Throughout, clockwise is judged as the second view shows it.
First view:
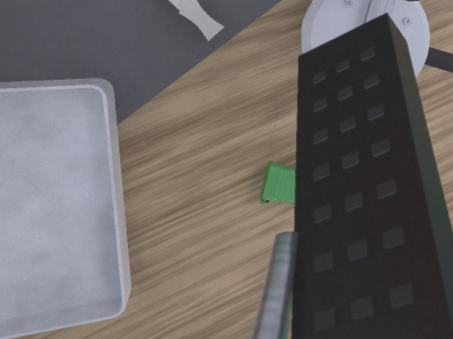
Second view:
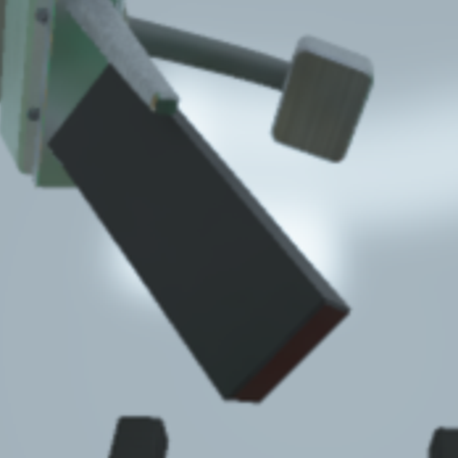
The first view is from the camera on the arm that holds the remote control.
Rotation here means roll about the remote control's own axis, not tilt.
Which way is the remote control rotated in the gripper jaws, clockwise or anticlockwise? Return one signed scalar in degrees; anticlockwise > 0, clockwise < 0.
-27.9
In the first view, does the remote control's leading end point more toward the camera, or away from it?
Away
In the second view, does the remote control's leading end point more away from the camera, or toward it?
Toward
